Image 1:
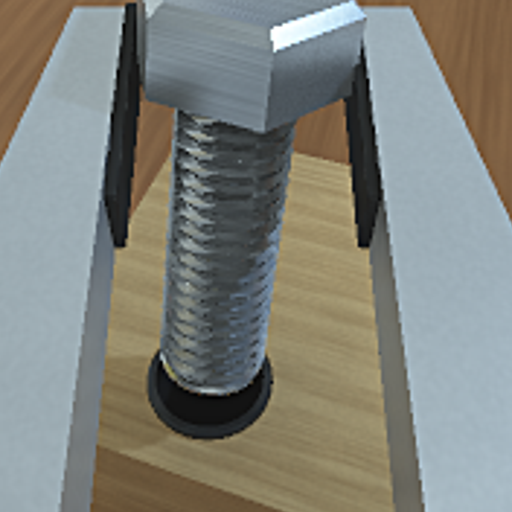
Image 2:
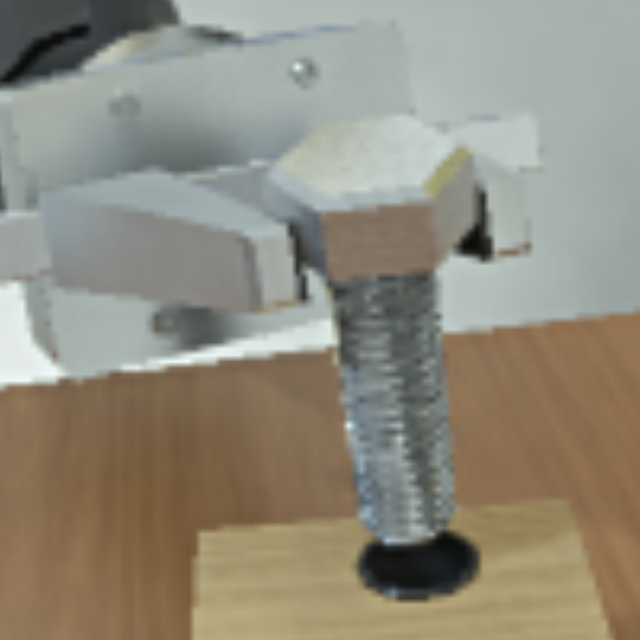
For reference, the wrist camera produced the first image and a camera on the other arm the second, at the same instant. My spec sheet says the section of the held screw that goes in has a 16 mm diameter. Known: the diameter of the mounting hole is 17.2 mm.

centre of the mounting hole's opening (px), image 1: (209, 375)
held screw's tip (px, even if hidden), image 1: (211, 354)
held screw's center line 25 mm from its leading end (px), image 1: (224, 228)
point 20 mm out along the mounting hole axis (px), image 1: (206, 293)
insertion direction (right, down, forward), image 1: [0.00, 0.82, 0.58]
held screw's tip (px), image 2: (408, 512)
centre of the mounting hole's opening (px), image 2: (418, 558)
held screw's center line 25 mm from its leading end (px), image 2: (393, 384)
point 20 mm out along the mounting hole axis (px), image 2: (411, 450)
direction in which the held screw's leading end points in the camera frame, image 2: [0.07, 0.81, 0.58]
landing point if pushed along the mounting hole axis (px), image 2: (410, 553)
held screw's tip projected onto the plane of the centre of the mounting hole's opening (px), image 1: (212, 385)

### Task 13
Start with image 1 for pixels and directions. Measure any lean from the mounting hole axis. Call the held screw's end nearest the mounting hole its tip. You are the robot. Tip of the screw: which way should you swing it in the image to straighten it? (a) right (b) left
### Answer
a

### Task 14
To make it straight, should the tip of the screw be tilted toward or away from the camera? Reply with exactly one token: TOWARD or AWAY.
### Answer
AWAY

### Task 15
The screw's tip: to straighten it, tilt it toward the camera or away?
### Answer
Away, by 6°.

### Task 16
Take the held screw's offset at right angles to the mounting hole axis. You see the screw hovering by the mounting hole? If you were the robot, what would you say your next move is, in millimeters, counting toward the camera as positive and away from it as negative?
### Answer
-1.7 mm

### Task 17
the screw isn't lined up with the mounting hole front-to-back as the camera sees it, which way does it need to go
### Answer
back, away from the camera

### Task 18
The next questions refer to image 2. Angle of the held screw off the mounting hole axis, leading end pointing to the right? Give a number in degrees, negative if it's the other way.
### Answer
2

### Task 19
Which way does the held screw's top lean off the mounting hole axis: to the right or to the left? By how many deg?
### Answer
2 degrees left
